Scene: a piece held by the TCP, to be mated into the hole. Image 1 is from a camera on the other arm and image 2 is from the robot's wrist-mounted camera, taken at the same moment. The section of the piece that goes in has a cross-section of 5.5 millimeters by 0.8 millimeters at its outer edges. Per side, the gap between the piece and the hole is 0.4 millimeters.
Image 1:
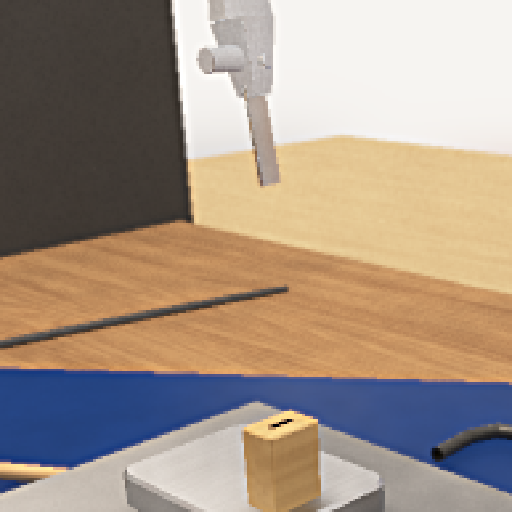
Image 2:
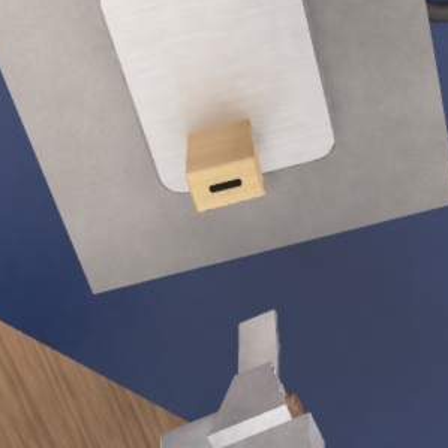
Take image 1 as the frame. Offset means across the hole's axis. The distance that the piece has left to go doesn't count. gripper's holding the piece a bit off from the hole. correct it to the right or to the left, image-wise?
to the left
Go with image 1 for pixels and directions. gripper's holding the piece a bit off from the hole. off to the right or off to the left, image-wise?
to the right
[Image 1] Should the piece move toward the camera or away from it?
toward
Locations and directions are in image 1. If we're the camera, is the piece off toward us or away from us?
away from us
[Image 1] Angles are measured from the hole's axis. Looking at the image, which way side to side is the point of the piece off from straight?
Right
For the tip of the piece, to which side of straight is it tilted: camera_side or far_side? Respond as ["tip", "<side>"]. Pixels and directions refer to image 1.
["tip", "camera_side"]
